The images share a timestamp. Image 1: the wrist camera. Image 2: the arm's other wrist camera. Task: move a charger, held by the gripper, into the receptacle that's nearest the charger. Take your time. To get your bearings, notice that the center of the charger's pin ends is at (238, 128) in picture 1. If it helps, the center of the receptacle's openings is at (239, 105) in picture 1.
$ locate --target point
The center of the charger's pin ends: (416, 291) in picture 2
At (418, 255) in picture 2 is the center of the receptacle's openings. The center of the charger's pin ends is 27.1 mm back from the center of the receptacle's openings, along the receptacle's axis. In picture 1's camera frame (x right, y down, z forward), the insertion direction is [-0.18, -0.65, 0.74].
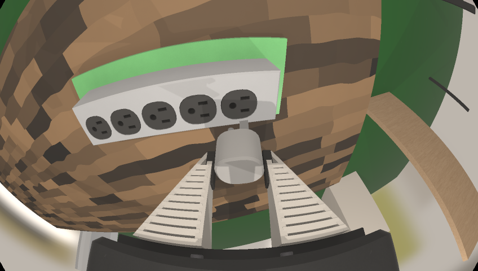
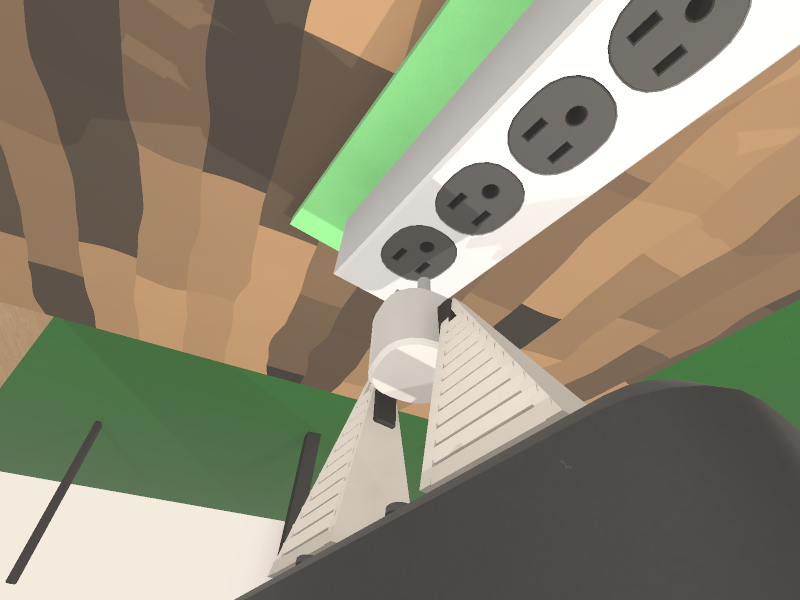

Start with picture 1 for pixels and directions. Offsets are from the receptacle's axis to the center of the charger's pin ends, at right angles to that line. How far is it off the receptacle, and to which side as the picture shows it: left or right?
6.5 mm to the left
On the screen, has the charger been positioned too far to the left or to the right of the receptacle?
It has been positioned too far to the left.
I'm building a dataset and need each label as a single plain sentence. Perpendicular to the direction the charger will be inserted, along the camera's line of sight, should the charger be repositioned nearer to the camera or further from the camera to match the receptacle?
It should be repositioned nearer to the camera.
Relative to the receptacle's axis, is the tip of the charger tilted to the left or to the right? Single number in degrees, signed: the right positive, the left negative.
+10
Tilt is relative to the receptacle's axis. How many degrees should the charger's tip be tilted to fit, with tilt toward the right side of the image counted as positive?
-10°
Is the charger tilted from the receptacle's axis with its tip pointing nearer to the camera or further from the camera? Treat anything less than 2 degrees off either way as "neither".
neither
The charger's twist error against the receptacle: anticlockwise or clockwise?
The twist error is anticlockwise.
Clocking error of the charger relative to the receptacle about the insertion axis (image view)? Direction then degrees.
CCW 9 deg
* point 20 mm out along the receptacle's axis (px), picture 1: (243, 117)
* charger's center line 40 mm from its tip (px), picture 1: (239, 172)
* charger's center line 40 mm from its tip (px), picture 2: (417, 374)
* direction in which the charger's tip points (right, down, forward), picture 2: [0.01, -0.67, 0.75]
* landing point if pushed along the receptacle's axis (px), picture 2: (419, 243)
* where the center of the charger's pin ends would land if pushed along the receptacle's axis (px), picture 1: (233, 109)
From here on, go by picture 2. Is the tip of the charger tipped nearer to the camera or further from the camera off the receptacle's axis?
further
